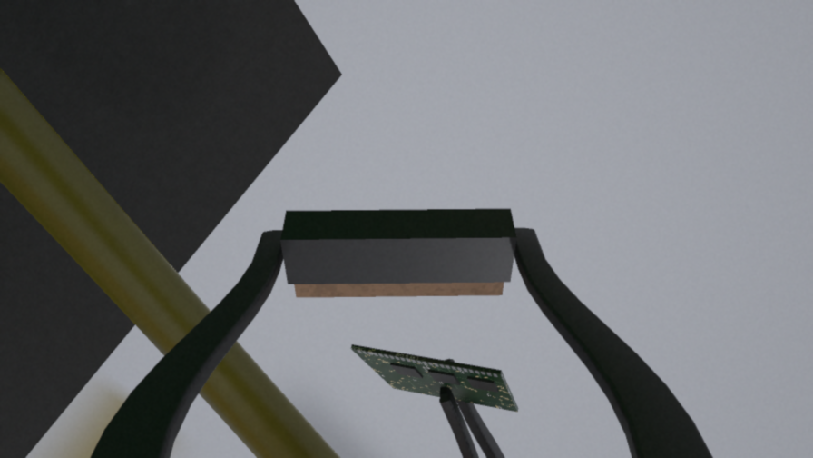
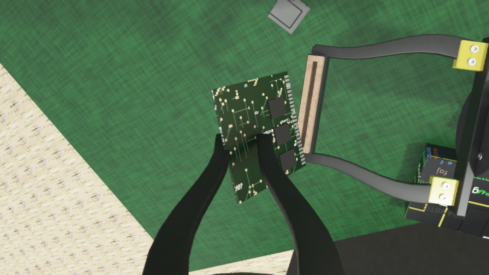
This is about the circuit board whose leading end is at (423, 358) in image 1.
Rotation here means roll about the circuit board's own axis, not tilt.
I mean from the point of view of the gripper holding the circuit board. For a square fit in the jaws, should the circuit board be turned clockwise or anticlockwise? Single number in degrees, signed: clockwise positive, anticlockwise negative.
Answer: 16.5
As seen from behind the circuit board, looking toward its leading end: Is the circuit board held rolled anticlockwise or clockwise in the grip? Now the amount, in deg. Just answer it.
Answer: Anticlockwise, 16.5 degrees
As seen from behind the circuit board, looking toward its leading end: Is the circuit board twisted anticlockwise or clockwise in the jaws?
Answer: Anticlockwise
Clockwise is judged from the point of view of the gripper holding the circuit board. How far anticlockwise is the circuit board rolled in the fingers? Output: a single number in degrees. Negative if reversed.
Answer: 16.5
